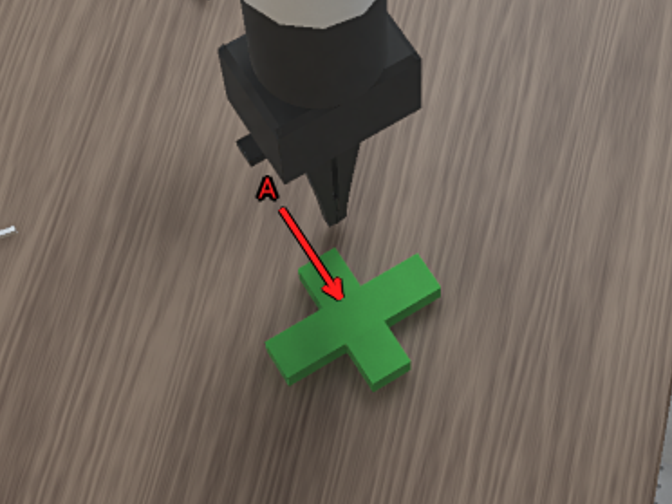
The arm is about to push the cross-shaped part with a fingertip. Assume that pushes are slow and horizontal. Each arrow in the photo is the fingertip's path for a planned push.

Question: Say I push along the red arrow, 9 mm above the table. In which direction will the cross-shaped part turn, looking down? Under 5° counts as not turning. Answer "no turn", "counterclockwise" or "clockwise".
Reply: no turn
